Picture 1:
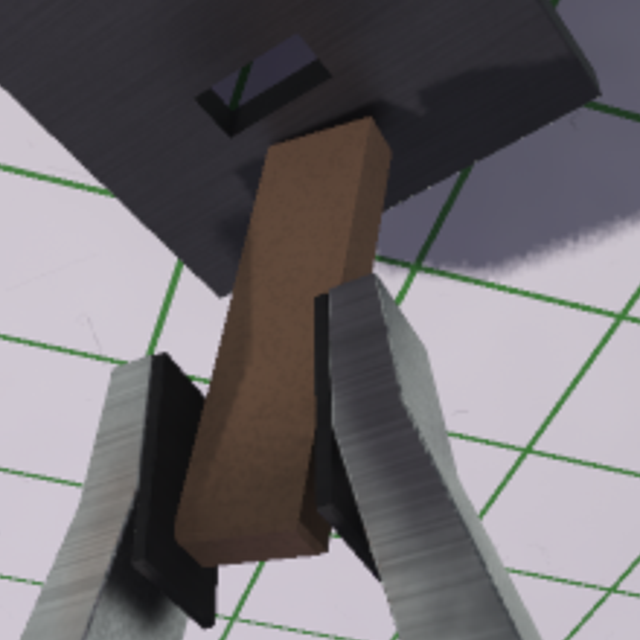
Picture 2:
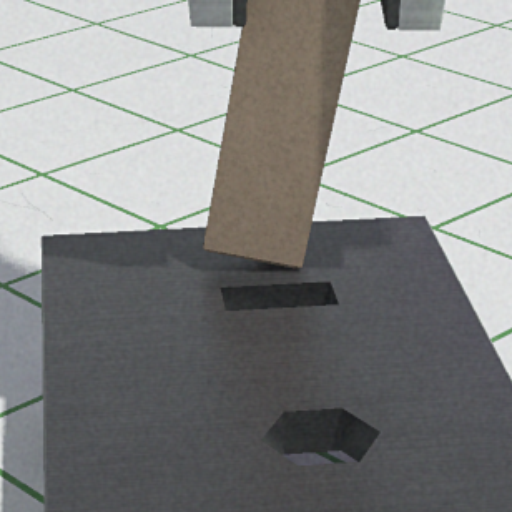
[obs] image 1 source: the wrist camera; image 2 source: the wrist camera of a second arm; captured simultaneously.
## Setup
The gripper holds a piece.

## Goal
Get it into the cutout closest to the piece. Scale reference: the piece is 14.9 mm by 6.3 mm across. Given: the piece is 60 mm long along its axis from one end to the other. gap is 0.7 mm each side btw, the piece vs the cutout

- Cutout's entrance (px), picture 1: [262, 87]
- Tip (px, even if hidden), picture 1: [330, 145]
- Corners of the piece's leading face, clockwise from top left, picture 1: [276, 145], [369, 118], [385, 145], [293, 171]
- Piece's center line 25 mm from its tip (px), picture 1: [300, 290]
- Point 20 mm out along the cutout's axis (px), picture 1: [258, 185]
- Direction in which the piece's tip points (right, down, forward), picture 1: [0.18, -0.77, 0.61]
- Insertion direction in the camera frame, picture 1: [0.03, -0.70, 0.72]
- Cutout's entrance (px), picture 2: [279, 296]
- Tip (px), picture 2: [252, 253]
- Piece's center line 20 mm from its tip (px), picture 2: [278, 122]
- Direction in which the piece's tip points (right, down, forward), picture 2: [-0.19, 0.80, 0.57]
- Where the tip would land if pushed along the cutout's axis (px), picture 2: [252, 263]
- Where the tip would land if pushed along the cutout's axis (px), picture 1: [330, 138]
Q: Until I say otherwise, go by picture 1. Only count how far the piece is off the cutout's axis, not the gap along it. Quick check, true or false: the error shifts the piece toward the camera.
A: False
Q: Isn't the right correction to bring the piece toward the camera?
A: Yes
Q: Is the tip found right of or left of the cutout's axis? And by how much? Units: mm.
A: Right, 8.7 mm
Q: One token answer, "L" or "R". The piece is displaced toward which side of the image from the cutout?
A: R
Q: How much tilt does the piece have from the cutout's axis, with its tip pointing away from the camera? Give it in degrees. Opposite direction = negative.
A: -6.8
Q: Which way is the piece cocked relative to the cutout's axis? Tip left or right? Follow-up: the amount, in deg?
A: Right, 9.0°
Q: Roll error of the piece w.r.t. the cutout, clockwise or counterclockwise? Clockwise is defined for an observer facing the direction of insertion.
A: Clockwise
